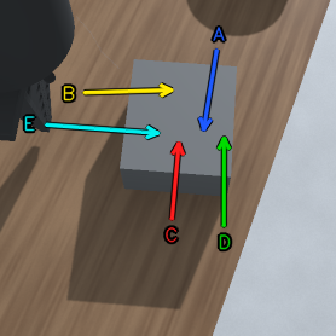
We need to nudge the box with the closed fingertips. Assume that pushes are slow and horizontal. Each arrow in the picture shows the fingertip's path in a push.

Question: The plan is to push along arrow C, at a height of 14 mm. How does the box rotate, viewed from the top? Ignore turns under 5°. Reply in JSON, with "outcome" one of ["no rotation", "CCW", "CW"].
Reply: {"outcome": "no rotation"}

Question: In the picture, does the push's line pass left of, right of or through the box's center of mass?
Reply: Through it

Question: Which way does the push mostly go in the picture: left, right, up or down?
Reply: up

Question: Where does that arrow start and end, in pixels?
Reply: From [172, 218] to [178, 143]
